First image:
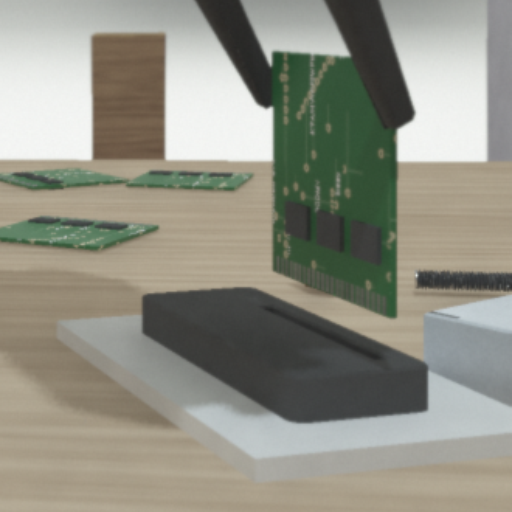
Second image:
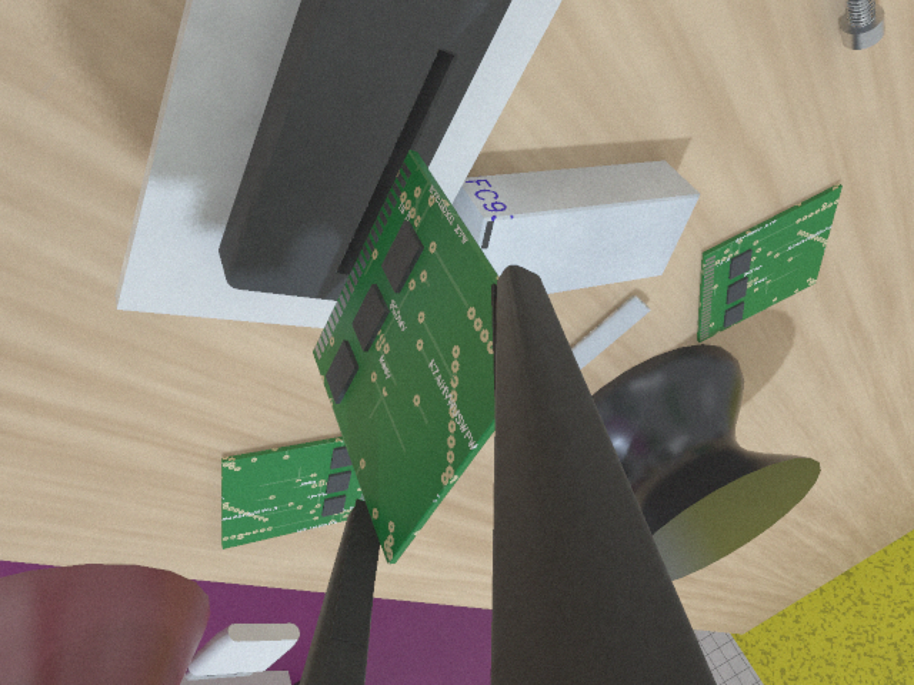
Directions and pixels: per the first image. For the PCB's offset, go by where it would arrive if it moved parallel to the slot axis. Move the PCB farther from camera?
Yes
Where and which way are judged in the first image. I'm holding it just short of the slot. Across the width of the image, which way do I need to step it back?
To the left.
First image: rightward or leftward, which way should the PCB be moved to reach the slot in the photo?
leftward
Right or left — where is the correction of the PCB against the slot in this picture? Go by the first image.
Left
